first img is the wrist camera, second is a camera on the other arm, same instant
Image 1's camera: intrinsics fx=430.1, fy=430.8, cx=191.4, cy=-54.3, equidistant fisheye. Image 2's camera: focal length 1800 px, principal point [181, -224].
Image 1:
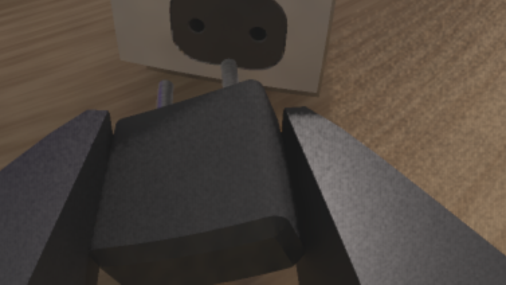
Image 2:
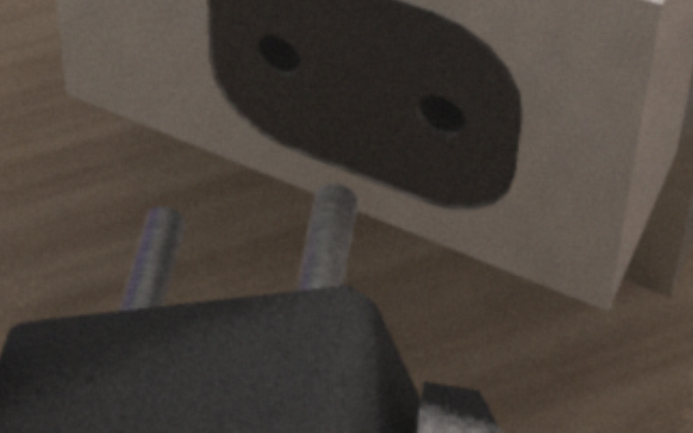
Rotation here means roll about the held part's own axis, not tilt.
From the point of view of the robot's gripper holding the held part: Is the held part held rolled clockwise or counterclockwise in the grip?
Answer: counterclockwise

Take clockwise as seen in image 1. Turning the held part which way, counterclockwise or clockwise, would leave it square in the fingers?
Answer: clockwise
